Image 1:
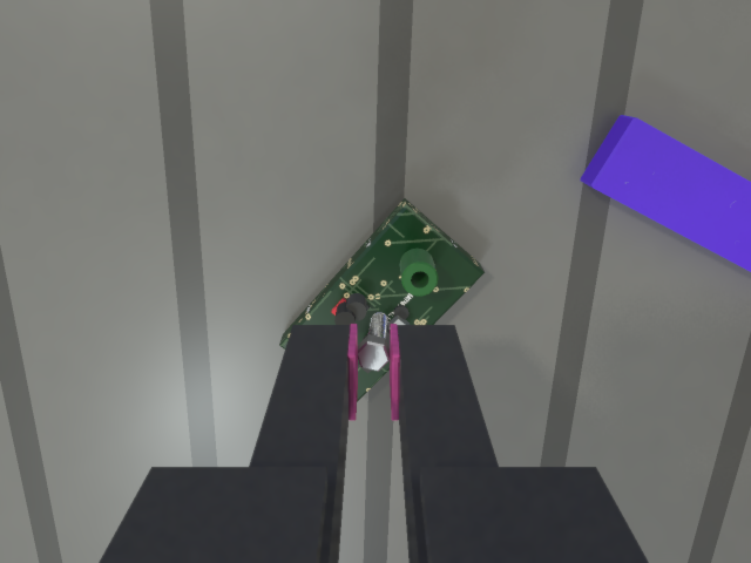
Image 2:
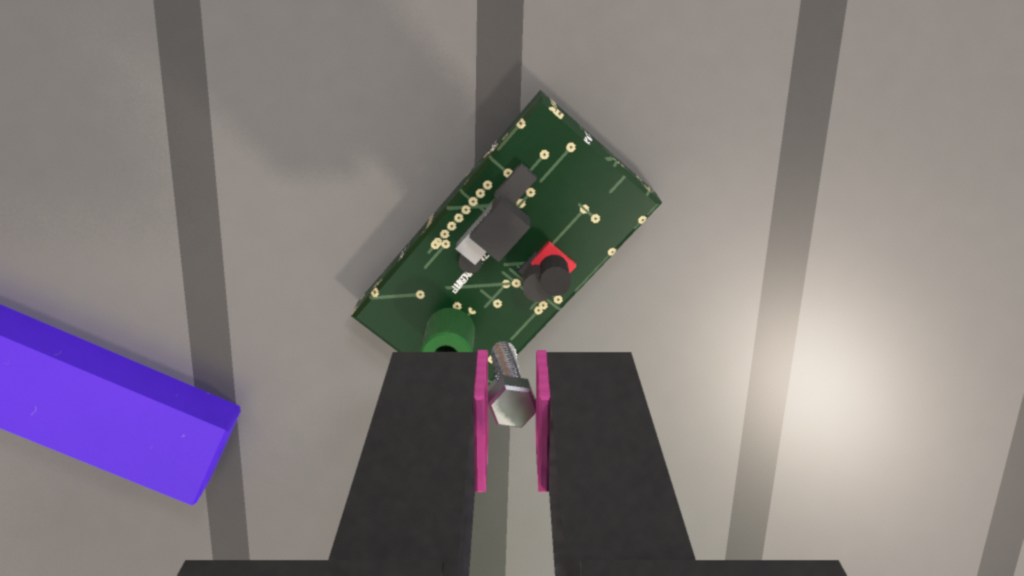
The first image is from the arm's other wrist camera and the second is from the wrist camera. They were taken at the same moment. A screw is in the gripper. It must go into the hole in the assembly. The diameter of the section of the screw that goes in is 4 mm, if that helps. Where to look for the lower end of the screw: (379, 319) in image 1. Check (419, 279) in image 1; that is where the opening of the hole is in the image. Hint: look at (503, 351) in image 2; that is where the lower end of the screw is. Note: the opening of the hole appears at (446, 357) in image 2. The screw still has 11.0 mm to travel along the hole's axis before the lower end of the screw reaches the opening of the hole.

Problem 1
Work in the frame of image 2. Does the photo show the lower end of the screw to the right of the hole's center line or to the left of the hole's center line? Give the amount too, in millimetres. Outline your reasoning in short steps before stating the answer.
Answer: Tip at (503, 351), hole at (446, 357)
Gap along the axis ≈ 11.0 mm
Pushed straight in, it lands at (503, 325)
Its miss has a component of 54.1 px right
Scale that way ≈ 5.81 px/mm
Offset = 54.1 / 5.81 = 9.3 mm
=> Right, 9.3 mm

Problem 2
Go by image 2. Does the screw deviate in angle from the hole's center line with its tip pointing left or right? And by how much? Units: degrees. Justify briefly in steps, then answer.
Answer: Tip at (503, 351)
10 mm back along its center line: (508, 379)
If it were straight, that would be at (502, 379)
The difference has a component of 5.8 px right
At about 6.72 px/mm, that's 5.8 / 6.72 = 0.9 mm
Its rear end leans asin(0.9 / 10) = 5° that way, so its tip points left
=> Left, 5°

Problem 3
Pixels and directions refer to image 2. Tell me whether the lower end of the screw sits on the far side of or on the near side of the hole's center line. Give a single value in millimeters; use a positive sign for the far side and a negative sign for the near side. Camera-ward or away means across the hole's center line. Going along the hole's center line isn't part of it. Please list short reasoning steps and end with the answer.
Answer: Image 2: tip at (503, 351), hole at (446, 357)
Image 1: tip at (379, 319), hole at (419, 279)
Let g be the gap along the axis, d the offset away from image 2's camera, and s the offset to the right in image 2
s ≈ 9.3 mm
In image 2 it looks -2.3 mm out along the axis: 0.42 g + 0.9 d - 0.07 s = -2.3
In image 1 it looks 7.2 mm out along the axis: 0.35 g - 0.89 d - 0.3 s = 7.2
Solving: g = 10.9 mm, d = -6.9 mm
=> -6.9
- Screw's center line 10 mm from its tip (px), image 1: (376, 338)
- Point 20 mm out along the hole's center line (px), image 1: (426, 311)
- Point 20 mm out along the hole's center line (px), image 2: (436, 412)
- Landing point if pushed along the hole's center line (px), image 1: (379, 301)

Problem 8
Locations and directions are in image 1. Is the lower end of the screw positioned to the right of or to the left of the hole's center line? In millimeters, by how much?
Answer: Left, 10.6 mm

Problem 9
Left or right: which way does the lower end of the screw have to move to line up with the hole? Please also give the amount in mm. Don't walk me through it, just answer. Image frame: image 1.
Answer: Right, 10.6 mm
